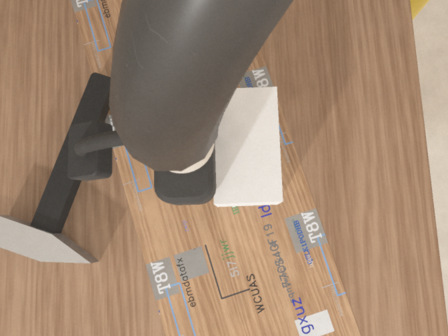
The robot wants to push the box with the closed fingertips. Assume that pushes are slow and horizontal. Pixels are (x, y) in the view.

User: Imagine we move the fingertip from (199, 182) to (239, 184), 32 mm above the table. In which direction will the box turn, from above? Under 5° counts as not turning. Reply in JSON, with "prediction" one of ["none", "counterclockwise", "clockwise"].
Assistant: {"prediction": "counterclockwise"}

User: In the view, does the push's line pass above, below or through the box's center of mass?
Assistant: Below it

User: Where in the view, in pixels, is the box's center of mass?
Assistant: (245, 149)
